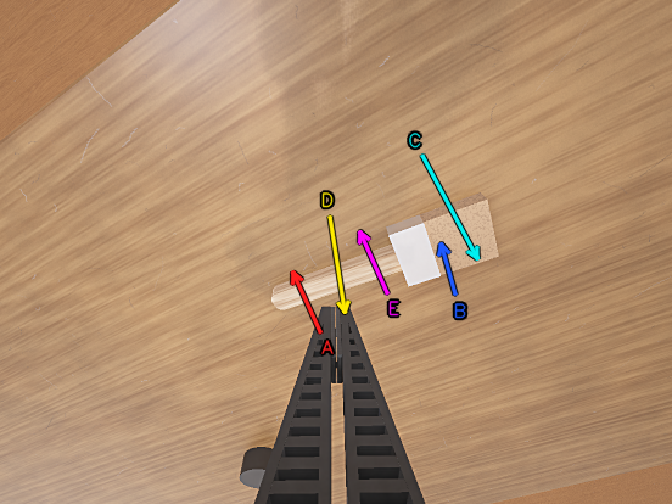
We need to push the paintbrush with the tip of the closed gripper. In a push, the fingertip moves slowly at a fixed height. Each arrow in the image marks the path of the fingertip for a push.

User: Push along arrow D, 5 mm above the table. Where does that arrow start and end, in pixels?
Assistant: From [330, 216] to [344, 312]

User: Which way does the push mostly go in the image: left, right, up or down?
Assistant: down

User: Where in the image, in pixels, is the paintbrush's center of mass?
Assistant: [399, 256]

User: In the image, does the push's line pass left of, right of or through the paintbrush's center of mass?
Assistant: Left of it

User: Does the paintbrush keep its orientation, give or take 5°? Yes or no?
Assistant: No
